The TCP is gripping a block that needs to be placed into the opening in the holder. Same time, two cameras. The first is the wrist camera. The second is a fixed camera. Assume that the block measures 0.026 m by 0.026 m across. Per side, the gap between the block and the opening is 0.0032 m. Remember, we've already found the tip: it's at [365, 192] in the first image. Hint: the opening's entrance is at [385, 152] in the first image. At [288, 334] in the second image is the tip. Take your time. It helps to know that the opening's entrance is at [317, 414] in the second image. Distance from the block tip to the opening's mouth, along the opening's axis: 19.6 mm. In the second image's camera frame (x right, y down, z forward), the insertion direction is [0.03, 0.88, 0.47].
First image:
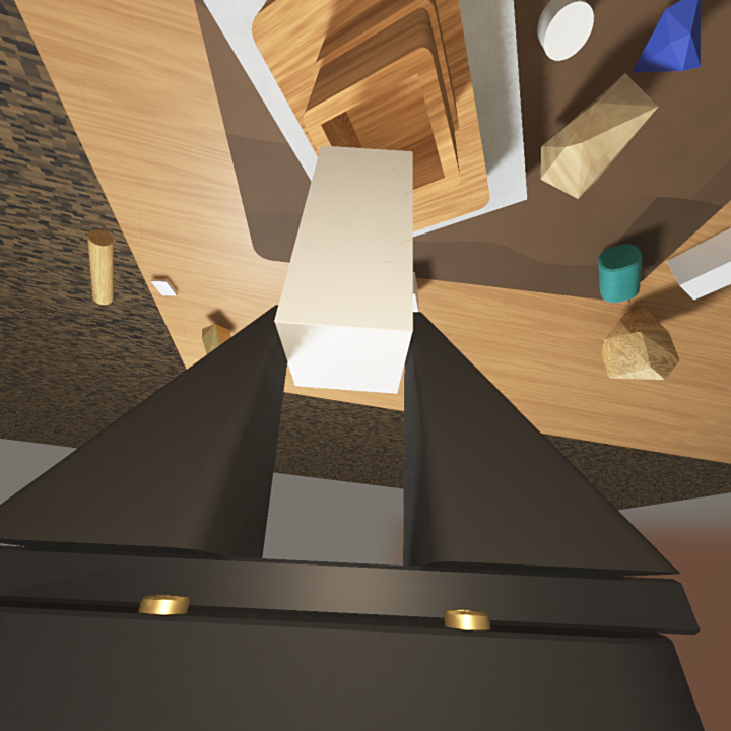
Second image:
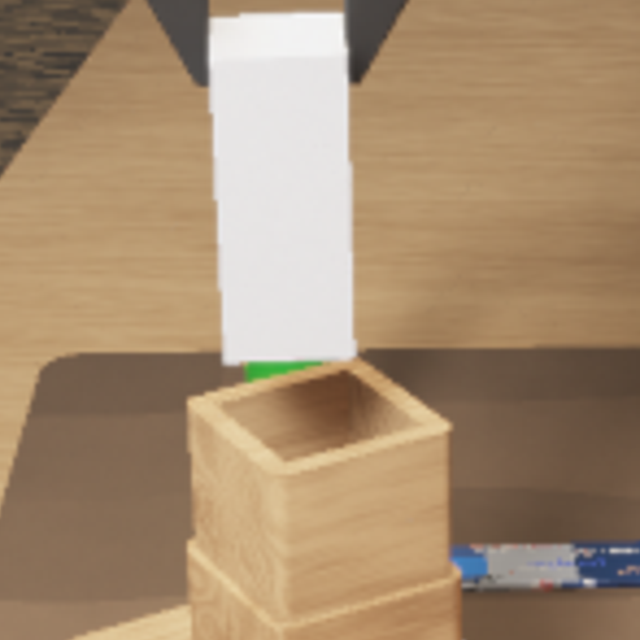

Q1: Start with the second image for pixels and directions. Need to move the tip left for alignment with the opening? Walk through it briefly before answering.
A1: Tip at [288, 334], opening at [317, 414]
Gap along the axis ≈ 19.6 mm
Pushed straight in, it lands at [291, 420]
Its miss has a component of 26.4 px left
Scale that way ≈ 4.79 px/mm
Offset = 26.4 / 4.79 = 5.5 mm
Answer: No
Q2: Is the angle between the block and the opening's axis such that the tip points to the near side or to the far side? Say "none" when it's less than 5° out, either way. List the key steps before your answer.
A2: If it were straight, the block would be seen about 66° from end-on
It's seen about 66° from end-on
Its tail end leans 66 - 66 = 0°
Answer: none
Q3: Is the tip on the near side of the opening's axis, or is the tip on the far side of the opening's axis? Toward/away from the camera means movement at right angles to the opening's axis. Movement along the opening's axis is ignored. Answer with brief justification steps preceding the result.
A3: The second image: tip at [288, 334], opening at [317, 414]
The first image: tip at [365, 192], opening at [385, 152]
Let g be the gap along the axis, d the offset away from the second image's camera, and s the offset to the right in the second image
s ≈ -5.5 mm
In the second image it looks 16.6 mm out along the axis: 0.9 g + 0.44 d = 16.6
In the first image it looks 10.9 mm out along the axis: 0.45 g - 0.89 d + 0.01 s = 10.9
Solving: g = 19.6 mm, d = -2.4 mm
Answer: Near side
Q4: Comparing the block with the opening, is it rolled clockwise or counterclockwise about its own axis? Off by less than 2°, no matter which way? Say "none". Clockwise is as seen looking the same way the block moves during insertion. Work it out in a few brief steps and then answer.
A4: Across its tip, its midline runs from [224, 337] to [351, 332]
Matched to the opening, that would run from [231, 348] to [343, 320]
So it's rolled about 27° clockwise
Answer: Clockwise
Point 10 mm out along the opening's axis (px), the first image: [384, 168]
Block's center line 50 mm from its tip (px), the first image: [350, 315]
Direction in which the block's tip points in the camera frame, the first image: [0.07, -0.86, 0.51]
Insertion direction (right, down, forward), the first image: [0.07, -0.86, 0.51]
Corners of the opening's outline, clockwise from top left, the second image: [213, 403], [347, 369], [423, 425], [285, 462]
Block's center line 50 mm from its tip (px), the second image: [279, 102]
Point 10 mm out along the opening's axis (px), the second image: [316, 371]
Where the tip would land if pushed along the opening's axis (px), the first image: [369, 158]
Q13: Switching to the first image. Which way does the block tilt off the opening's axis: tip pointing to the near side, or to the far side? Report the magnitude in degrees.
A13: 0°
